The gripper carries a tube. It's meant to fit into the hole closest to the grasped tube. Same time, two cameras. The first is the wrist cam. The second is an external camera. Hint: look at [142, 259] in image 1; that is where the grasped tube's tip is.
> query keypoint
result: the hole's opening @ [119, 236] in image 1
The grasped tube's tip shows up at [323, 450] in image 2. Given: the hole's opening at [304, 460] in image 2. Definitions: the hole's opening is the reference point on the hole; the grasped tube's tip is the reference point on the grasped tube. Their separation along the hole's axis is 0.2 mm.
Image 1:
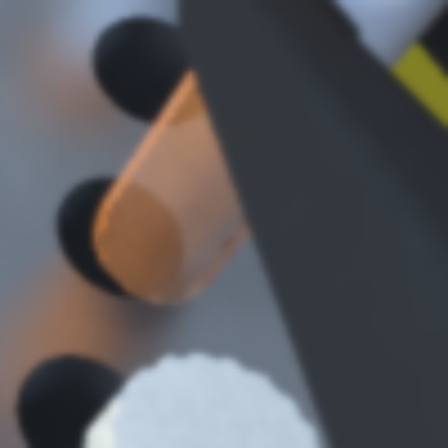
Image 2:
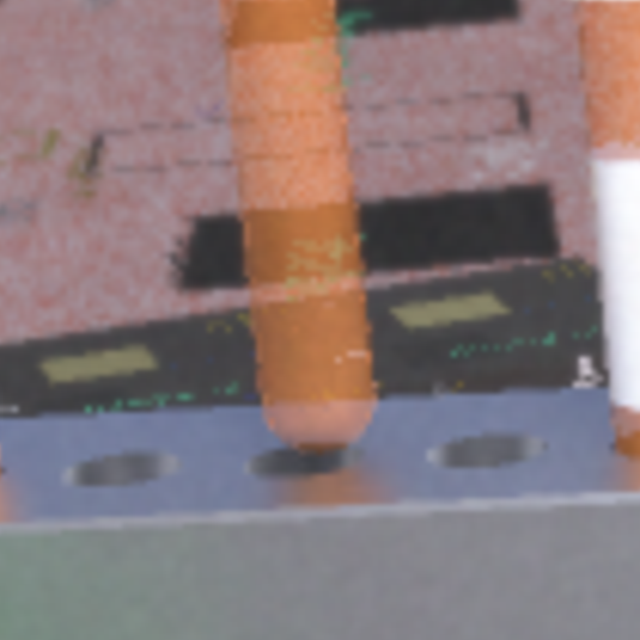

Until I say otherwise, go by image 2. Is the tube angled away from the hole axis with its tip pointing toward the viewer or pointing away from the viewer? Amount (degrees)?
0°
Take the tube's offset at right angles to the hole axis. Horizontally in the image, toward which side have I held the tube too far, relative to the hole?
The right.
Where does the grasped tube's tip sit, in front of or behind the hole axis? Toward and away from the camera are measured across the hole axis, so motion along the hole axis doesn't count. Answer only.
Behind
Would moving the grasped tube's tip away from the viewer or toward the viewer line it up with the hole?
Toward
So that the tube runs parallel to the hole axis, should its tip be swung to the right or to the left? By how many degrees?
0°
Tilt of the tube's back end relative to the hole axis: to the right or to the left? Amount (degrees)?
0°
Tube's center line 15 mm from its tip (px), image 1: [193, 192]
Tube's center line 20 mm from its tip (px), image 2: [299, 218]
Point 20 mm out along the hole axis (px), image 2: [279, 227]
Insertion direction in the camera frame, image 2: [0.08, 0.97, 0.22]
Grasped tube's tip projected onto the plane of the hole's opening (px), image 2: [324, 452]
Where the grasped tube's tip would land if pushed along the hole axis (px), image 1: [142, 260]
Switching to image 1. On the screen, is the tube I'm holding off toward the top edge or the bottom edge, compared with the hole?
bottom
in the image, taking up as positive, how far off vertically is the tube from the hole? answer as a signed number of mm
-2 mm
